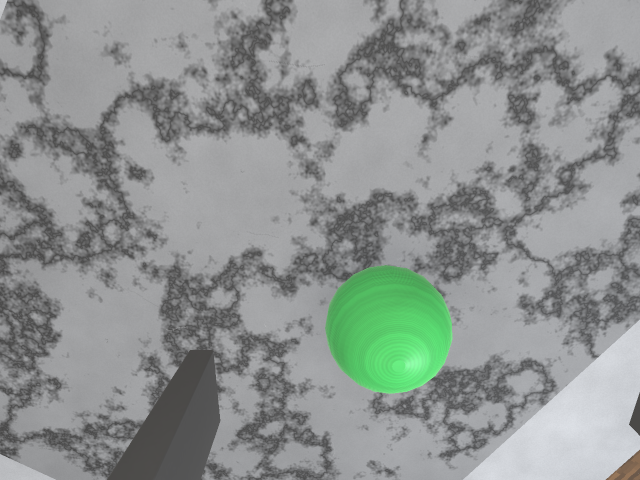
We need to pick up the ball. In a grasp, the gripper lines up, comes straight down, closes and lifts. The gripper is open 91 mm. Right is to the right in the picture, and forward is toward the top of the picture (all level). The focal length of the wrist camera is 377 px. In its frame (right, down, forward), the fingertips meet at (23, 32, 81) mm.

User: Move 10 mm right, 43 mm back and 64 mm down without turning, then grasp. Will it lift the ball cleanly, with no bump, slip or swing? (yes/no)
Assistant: no

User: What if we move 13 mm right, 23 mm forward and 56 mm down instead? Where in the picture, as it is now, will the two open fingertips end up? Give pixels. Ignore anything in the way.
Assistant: (293, 217) and (564, 218)
